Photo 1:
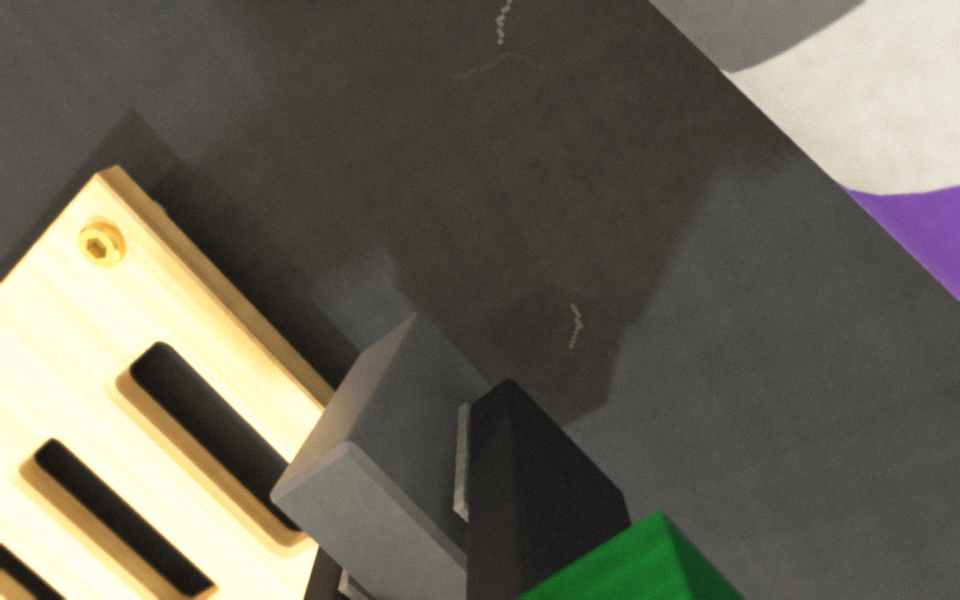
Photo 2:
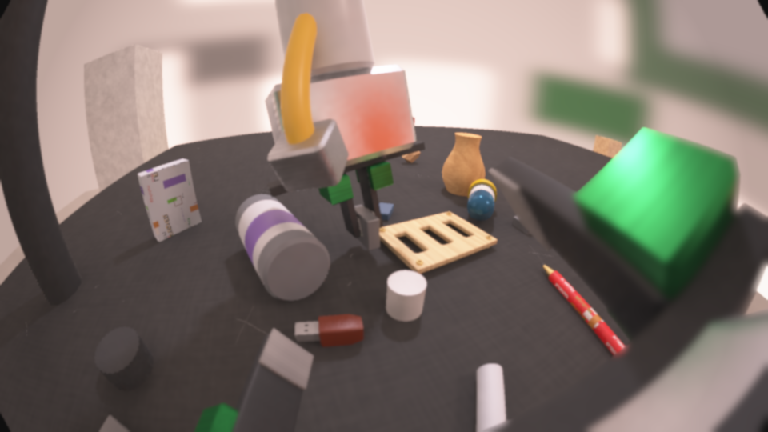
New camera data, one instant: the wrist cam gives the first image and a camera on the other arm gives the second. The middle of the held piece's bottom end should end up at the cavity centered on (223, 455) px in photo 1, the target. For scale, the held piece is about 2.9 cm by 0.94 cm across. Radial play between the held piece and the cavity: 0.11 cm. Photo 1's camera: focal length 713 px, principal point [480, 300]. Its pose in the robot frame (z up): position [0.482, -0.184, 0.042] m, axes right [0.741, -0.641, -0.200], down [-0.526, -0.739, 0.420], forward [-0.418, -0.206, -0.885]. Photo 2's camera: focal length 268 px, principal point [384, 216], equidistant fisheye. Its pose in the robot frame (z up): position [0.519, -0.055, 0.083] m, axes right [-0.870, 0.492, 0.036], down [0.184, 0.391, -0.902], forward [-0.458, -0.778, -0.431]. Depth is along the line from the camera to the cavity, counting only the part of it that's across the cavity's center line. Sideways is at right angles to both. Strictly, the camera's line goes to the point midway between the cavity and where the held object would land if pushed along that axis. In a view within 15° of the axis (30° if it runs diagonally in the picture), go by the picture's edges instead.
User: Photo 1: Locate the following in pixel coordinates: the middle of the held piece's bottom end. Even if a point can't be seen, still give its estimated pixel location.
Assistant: [480, 428]
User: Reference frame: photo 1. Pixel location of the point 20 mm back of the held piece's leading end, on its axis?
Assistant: [442, 568]
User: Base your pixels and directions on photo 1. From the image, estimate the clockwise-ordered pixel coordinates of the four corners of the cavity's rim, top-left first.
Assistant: [103, 386], [155, 338], [340, 522], [282, 557]
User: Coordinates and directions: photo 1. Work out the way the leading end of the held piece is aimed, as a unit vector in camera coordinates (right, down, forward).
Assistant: [0.16, -0.41, 0.90]
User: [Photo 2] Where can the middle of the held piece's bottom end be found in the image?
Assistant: [365, 240]
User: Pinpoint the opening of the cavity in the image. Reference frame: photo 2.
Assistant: [410, 241]
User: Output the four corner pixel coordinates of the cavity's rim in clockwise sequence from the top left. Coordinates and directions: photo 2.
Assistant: [393, 234], [405, 231], [428, 249], [415, 253]
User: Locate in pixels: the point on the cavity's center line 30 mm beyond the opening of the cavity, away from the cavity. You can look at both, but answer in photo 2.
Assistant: [413, 205]
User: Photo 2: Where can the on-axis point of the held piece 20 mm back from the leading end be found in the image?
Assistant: [364, 216]
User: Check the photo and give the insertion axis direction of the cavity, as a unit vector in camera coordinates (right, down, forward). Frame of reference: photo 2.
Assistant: [-0.04, 0.90, 0.43]
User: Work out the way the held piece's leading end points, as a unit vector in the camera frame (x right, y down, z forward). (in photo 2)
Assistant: [0.01, 0.90, 0.44]
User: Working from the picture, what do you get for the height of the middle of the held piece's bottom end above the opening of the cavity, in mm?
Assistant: 2 mm
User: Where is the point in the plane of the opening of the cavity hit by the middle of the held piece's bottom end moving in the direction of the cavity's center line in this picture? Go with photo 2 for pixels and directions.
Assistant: [365, 242]
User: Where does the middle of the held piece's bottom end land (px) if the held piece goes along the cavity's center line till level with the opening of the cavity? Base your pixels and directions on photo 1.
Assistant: [483, 420]
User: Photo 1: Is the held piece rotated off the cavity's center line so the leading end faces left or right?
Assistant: left
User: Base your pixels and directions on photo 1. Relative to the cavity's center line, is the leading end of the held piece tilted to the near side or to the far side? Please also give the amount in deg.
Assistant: far side, 2 deg
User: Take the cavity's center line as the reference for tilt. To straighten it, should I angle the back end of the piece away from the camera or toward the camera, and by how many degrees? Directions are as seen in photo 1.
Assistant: Away from the camera, 2 degrees
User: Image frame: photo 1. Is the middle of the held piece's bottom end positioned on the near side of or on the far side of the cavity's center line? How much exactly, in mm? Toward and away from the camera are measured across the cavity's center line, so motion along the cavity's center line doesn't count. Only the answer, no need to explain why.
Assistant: near side, 25 mm
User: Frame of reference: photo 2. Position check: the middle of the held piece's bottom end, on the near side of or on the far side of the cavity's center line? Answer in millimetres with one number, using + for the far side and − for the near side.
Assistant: -4
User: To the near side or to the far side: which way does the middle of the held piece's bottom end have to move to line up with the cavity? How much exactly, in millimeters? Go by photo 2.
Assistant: far side, 4 mm
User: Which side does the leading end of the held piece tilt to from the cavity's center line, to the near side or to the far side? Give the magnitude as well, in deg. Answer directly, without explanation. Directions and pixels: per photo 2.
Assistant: far side, 1 deg
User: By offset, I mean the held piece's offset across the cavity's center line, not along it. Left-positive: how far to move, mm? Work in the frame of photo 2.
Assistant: -34 mm
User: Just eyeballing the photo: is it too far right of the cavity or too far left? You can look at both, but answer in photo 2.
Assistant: It's too far left.
